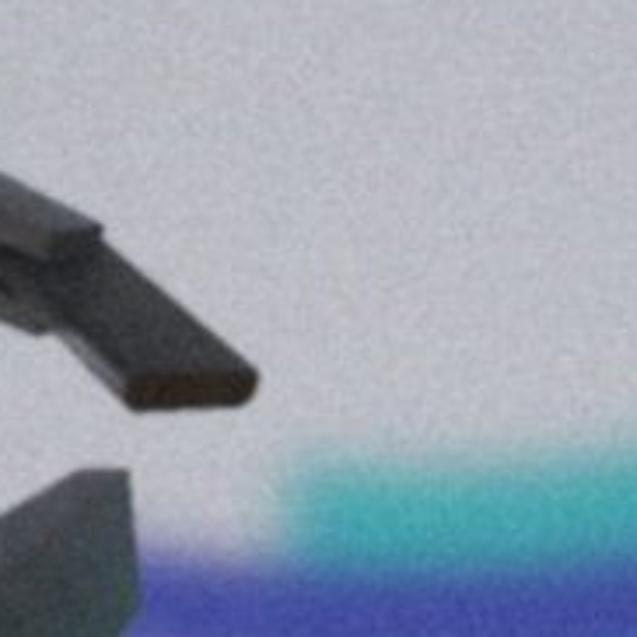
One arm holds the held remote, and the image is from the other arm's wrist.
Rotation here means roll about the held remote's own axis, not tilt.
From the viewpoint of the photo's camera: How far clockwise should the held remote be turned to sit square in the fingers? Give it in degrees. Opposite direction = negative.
-0.3
